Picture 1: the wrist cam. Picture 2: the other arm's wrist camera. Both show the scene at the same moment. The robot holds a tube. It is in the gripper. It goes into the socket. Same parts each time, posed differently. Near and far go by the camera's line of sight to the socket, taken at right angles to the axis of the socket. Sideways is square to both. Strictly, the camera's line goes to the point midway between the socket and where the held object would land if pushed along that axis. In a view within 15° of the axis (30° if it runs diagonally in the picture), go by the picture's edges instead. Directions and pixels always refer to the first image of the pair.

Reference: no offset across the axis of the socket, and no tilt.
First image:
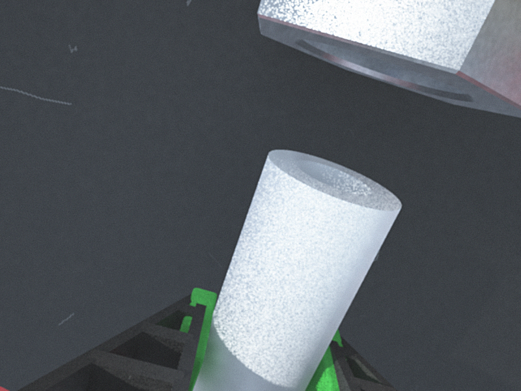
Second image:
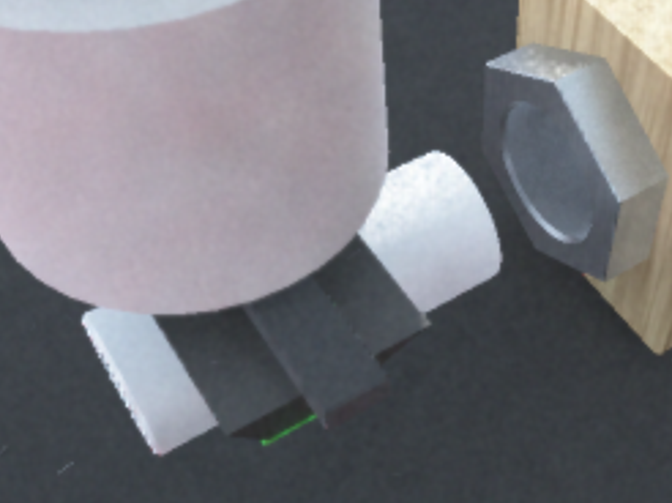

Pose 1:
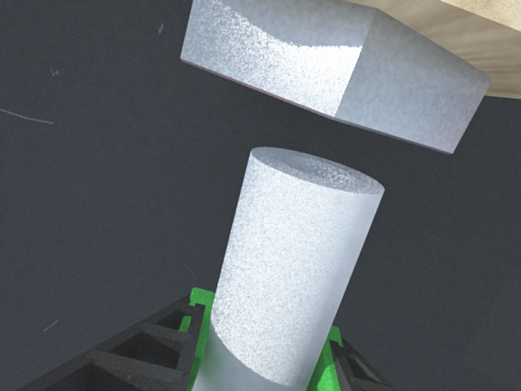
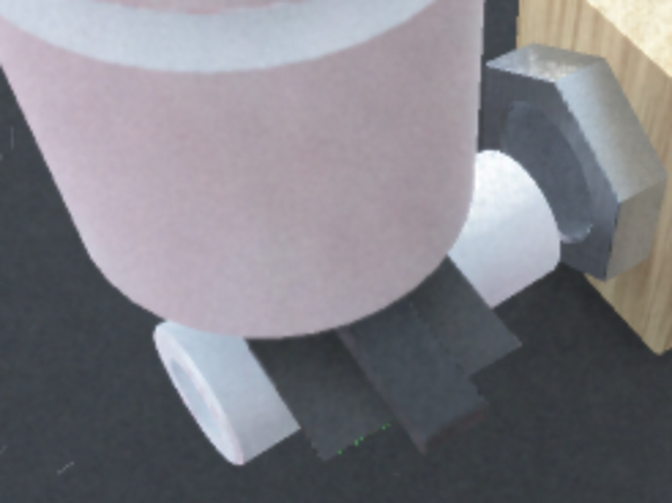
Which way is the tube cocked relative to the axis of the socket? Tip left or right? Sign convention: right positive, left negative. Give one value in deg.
-4.3

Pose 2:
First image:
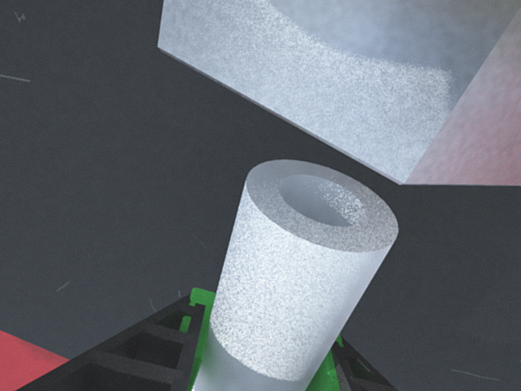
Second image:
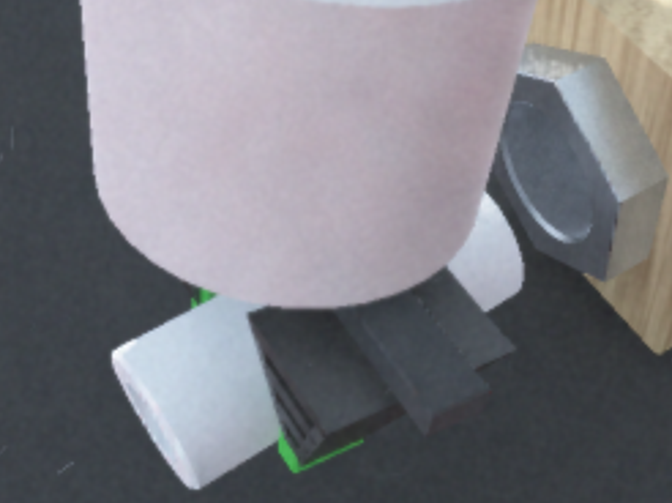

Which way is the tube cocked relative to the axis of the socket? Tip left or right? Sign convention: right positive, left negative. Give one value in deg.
-4.0

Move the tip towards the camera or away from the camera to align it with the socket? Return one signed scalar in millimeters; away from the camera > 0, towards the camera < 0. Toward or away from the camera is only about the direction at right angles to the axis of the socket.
-4

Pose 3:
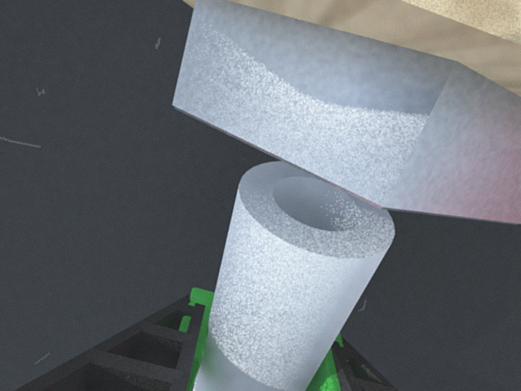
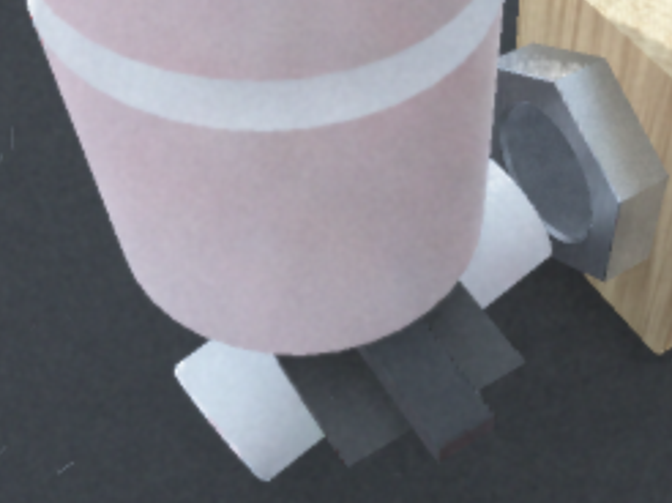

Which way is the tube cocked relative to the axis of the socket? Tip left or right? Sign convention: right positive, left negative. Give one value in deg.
-1.5

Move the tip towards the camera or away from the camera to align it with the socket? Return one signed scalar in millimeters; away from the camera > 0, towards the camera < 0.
-3

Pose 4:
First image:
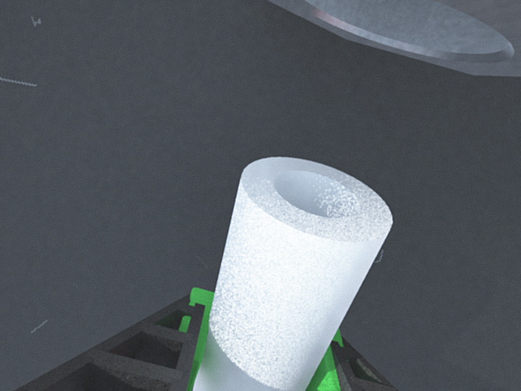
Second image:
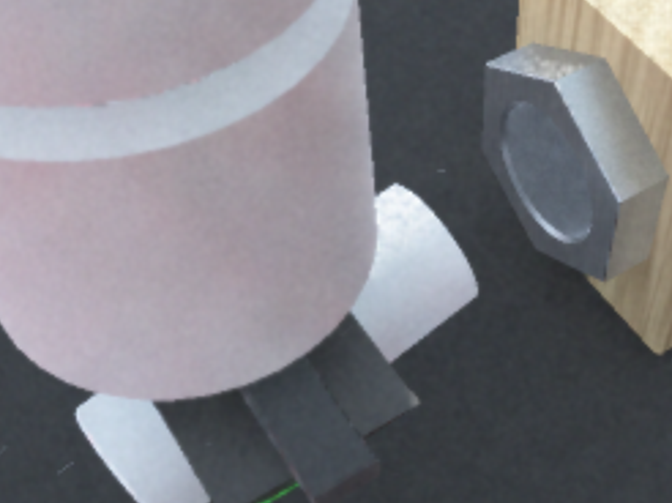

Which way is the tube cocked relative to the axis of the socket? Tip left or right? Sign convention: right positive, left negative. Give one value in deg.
-2.3

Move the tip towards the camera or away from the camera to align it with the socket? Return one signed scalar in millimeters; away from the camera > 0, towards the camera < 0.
-3

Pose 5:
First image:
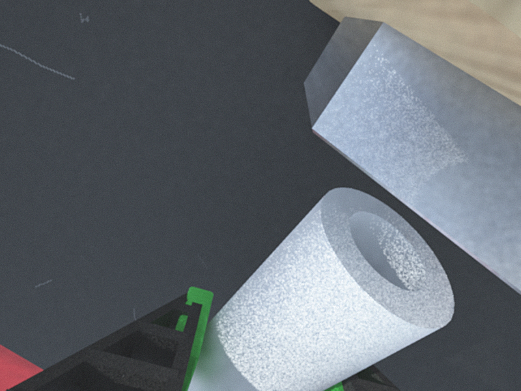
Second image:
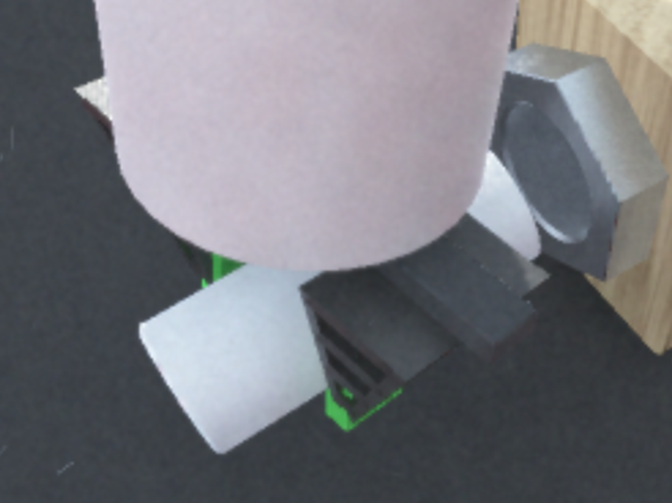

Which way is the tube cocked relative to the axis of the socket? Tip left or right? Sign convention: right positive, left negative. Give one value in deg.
5.3

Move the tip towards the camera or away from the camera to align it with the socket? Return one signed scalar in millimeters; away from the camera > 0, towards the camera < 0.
1
